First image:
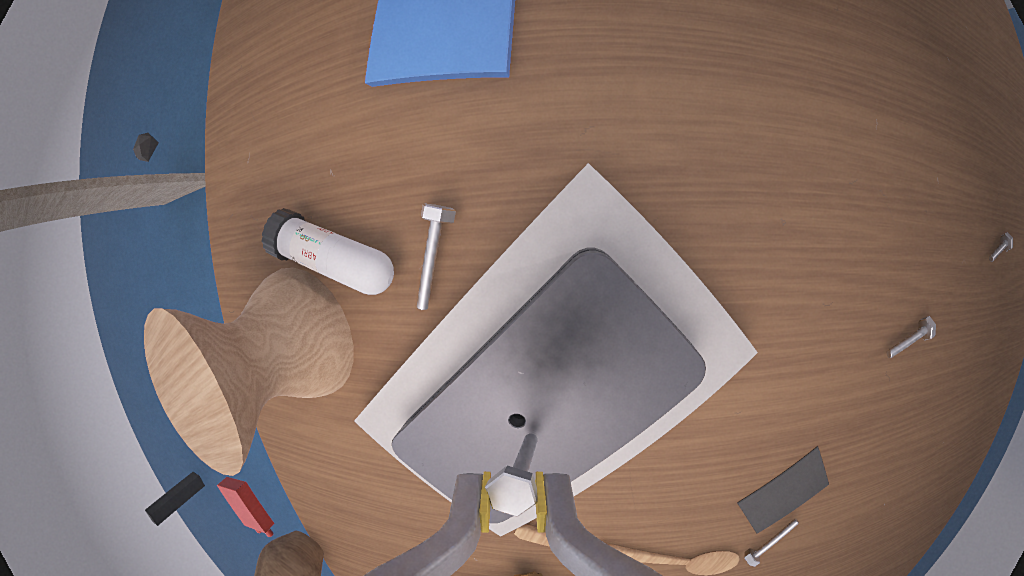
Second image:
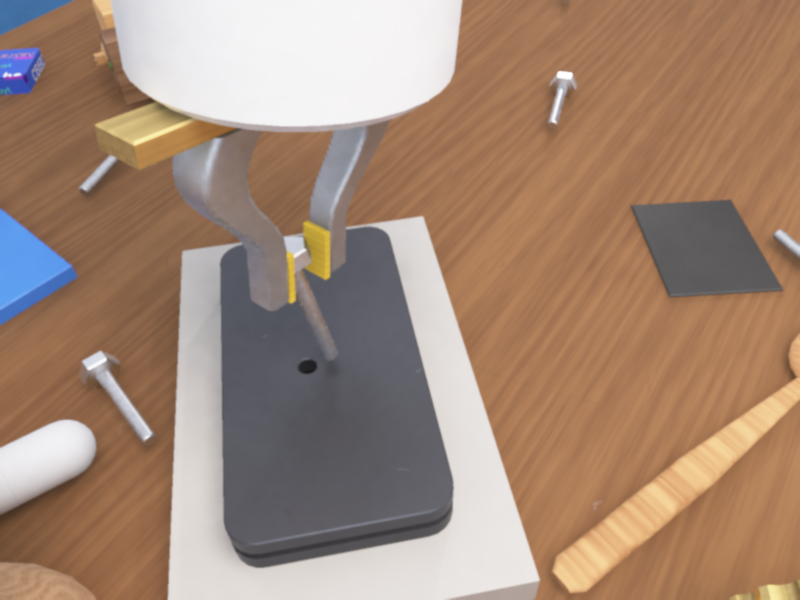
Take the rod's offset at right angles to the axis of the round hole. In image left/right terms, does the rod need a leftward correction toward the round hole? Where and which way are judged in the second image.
Yes

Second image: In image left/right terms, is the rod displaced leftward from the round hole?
No

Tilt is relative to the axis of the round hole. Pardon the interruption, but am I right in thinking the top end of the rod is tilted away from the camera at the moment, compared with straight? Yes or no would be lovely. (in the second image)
Yes

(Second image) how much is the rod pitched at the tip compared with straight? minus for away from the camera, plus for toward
+11°

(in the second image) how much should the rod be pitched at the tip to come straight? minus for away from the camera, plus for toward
-11°

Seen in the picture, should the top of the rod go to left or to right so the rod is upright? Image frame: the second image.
right

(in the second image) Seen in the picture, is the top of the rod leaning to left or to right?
left

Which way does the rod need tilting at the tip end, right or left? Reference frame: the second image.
Left
